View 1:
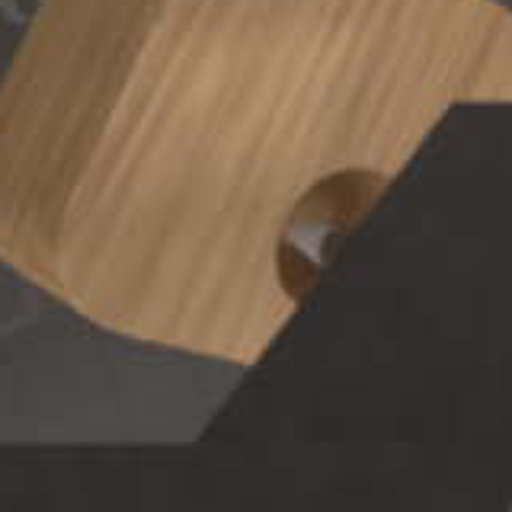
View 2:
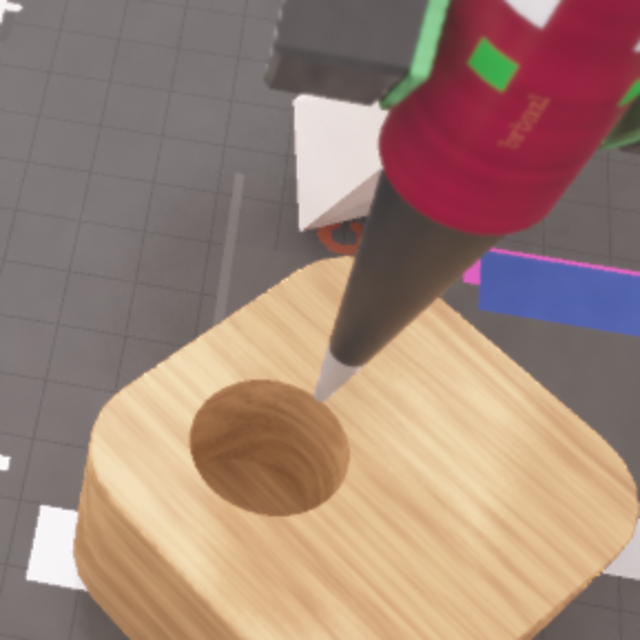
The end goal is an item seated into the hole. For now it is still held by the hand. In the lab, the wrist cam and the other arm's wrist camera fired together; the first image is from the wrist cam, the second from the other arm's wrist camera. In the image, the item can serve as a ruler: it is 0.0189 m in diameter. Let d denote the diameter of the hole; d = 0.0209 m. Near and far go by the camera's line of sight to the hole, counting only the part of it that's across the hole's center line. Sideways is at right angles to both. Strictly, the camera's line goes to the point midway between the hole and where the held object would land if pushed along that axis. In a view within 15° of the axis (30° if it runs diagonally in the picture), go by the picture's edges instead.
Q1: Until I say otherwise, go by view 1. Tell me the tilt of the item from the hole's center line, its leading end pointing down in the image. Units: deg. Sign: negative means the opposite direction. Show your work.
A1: Leading end at (293, 233)
10 mm back along its center line: (334, 247)
If it were straight, that would be at (336, 253)
The difference has a component of 5.1 px up in the image
At about 8.35 px/mm, that's 5.1 / 8.35 = 0.6 mm
Its back end leans asin(0.6 / 10) = 3° that way, so its leading end points down in the image
Answer: 3
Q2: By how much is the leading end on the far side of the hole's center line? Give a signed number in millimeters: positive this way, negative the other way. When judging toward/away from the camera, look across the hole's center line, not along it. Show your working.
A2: View 1: leading end at (293, 233), hole at (349, 243)
View 2: leading end at (320, 395), hole at (269, 446)
Let g be the gap along the axis, d the offset away from view 1's camera, and s the offset downward in view 1
s ≈ 1.9 mm
In view 1 it looks -6.7 mm out along the axis: 0.59 g + 0.81 d - 0.01 s = -6.7
In view 2 it looks 8.5 mm out along the axis: 0.55 g - 0.7 d + 0.45 s = 8.5
Solving: g = 1.8 mm, d = -9.5 mm
Answer: -9.5
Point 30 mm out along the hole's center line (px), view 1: (486, 308)
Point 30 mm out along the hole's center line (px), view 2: (328, 305)
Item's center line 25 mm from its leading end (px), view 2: (394, 279)
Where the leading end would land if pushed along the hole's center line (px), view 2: (317, 403)
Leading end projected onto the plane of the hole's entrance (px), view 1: (285, 229)
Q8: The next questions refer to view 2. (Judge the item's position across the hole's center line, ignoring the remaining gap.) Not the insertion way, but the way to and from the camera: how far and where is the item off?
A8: 9.1 mm too far from the camera
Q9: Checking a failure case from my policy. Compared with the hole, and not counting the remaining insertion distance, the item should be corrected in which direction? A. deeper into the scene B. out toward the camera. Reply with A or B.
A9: B
